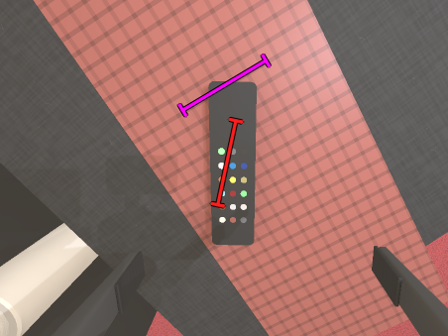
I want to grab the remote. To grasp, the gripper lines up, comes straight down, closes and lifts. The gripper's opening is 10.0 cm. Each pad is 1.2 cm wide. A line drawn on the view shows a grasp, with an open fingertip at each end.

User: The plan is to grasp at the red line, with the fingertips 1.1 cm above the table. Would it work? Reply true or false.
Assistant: false
